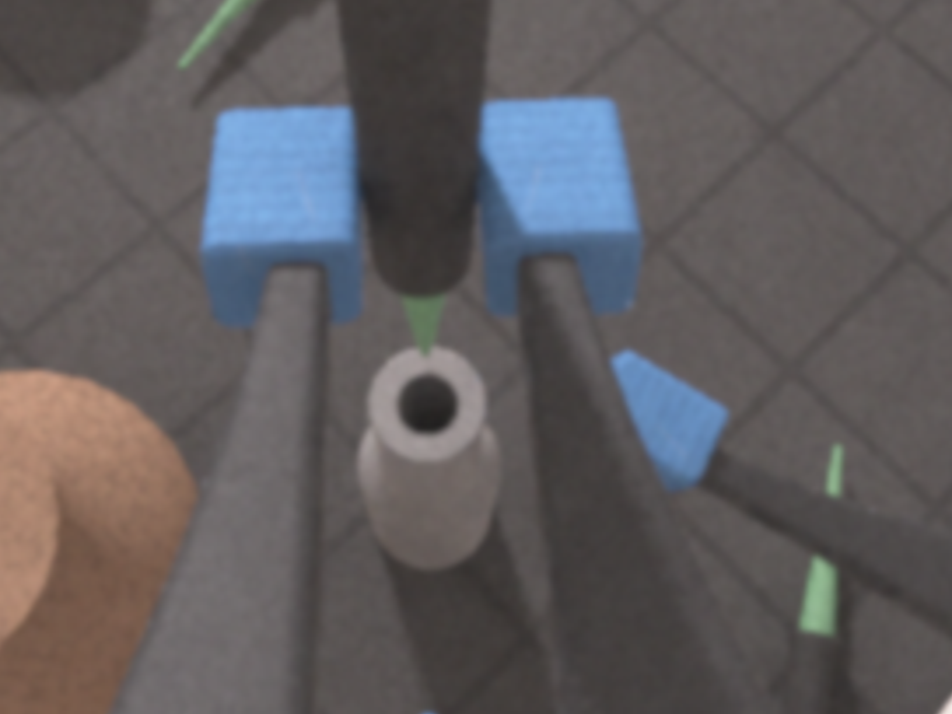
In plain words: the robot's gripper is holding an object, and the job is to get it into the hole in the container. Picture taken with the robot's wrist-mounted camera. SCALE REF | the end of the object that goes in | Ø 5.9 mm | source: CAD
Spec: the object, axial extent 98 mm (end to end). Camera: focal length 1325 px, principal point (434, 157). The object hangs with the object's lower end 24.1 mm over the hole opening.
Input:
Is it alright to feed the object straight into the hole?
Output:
Yes. It's lined up and straight, so guide it straight in.

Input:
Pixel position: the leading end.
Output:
(425, 351)

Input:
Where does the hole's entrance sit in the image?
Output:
(427, 404)

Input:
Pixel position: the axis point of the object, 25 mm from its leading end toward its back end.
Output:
(423, 282)

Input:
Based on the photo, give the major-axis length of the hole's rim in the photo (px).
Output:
64

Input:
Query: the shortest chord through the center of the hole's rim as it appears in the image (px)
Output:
63

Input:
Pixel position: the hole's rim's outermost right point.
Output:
(459, 404)

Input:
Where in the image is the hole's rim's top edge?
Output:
(427, 373)

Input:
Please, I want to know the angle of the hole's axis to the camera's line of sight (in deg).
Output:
13

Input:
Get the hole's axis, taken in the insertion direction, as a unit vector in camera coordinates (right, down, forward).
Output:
[0.00, 0.40, 0.92]

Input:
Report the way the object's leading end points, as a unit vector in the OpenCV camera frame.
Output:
[0.00, 0.39, 0.92]

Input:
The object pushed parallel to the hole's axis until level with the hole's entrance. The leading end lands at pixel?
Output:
(426, 402)
